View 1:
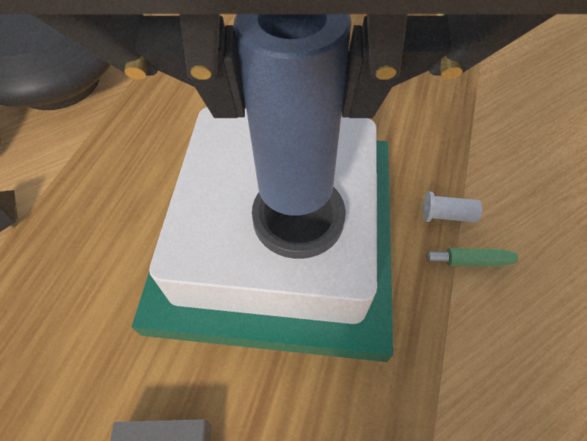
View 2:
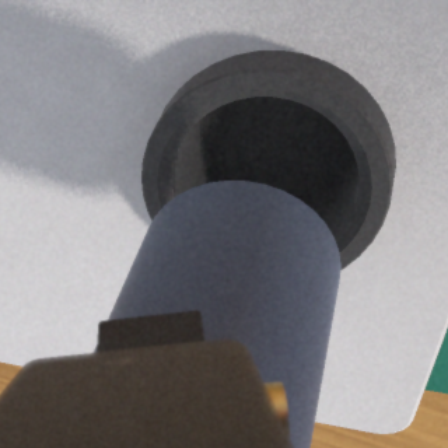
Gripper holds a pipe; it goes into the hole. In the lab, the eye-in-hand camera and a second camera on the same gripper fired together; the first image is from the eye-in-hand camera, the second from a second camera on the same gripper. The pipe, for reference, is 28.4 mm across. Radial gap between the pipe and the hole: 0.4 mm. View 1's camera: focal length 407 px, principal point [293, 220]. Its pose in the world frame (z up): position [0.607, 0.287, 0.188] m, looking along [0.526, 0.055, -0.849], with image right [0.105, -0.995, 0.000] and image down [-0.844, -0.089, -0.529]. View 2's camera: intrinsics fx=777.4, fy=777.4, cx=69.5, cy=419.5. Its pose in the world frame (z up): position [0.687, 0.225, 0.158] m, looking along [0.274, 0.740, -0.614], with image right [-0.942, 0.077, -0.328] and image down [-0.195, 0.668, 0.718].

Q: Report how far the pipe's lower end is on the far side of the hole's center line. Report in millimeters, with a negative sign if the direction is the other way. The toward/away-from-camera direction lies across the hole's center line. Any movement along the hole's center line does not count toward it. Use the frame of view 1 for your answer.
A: -0.1

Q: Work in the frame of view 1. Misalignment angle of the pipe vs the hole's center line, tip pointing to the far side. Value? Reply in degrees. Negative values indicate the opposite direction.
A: 0
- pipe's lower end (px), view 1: [295, 183]
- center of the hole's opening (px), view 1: [298, 209]
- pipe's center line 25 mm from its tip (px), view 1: [294, 137]
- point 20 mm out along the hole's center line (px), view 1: [299, 180]
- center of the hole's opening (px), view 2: [259, 192]
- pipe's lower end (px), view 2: [237, 267]
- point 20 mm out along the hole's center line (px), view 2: [234, 268]
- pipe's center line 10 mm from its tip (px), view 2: [224, 312]
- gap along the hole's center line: 18.0 mm
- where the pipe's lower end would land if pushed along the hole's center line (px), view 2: [259, 200]
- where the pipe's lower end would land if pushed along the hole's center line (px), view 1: [295, 209]

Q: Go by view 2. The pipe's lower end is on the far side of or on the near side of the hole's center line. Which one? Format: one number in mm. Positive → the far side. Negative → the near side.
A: 1.3

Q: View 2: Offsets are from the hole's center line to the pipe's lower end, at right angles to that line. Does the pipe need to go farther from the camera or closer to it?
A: Closer to the camera, by 1.3 mm.

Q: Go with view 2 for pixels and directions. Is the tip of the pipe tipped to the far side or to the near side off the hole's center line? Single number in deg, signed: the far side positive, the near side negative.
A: -1
